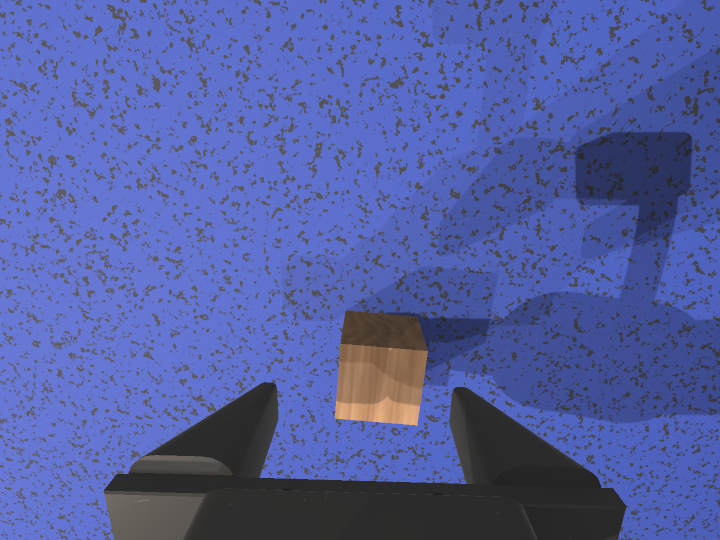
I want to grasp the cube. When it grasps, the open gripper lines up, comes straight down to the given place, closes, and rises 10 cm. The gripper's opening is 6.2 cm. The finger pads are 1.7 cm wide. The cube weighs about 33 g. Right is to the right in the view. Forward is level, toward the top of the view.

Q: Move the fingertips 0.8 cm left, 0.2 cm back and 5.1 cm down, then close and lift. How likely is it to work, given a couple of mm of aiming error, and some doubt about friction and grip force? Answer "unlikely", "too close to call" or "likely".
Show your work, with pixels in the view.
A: Open fingertips: (285, 342) and (412, 345)
Their height above the table: 1.9 cm
Way in: a finger hits the cube at (427, 351).
Answer: unlikely

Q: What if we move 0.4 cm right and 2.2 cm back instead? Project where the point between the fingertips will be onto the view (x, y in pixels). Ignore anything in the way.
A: (374, 454)

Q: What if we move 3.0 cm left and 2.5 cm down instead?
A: (293, 367)

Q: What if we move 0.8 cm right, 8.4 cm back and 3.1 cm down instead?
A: (380, 513)

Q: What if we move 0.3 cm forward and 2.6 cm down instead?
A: (364, 360)

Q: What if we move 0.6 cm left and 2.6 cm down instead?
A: (350, 366)

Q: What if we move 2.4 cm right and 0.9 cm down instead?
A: (428, 391)

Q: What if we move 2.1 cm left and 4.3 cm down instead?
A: (320, 347)

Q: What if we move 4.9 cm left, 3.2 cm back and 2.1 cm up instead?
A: (215, 526)
